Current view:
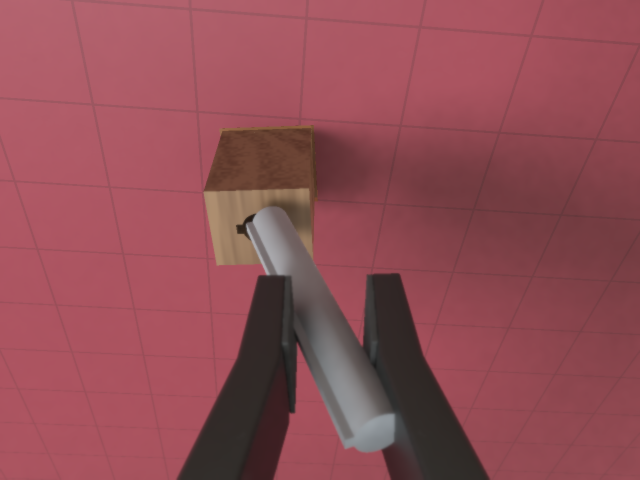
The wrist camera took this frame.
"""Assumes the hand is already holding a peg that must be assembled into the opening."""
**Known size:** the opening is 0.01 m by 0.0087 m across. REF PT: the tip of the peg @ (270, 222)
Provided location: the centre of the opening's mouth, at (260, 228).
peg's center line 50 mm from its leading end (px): (354, 385)
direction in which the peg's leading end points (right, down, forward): [-0.33, -0.54, 0.77]
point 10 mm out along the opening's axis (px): (256, 254)
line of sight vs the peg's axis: 36°
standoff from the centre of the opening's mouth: 3.5 mm
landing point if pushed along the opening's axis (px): (271, 213)
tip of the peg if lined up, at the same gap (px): (259, 237)
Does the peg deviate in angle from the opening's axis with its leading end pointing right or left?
left
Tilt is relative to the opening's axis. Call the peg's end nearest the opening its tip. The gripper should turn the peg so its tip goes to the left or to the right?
So the tip goes to the right.
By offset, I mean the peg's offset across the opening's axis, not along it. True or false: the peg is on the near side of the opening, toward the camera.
True
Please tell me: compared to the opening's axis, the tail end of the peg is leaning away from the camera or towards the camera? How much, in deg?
towards, 4°
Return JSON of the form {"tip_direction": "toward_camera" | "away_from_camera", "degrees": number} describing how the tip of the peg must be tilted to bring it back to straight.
{"tip_direction": "toward_camera", "degrees": 4}
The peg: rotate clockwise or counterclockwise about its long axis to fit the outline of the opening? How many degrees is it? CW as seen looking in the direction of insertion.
counterclockwise, 1°
